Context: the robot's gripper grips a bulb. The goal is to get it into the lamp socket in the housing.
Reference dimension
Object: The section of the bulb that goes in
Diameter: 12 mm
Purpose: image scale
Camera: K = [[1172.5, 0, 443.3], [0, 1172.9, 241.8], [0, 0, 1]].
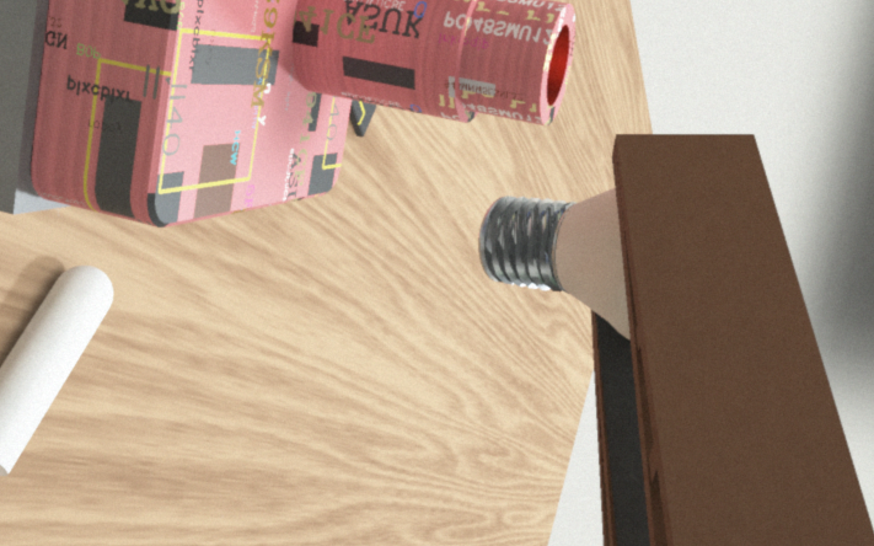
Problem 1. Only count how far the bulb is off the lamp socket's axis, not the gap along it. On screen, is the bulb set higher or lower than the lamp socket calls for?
lower
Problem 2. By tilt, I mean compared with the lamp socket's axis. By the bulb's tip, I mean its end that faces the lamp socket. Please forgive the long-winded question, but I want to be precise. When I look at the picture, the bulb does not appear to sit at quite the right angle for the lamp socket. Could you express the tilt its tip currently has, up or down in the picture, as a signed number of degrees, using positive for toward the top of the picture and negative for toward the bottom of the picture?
-7°
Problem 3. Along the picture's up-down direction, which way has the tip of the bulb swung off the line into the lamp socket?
Downward
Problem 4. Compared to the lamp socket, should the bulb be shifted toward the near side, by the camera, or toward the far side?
Toward the far side, 28.7 mm.
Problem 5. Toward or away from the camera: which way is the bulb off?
Toward the camera
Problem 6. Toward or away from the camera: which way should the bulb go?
Away from the camera
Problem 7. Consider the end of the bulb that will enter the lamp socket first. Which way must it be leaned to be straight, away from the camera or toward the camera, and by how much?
Toward the camera, 19°
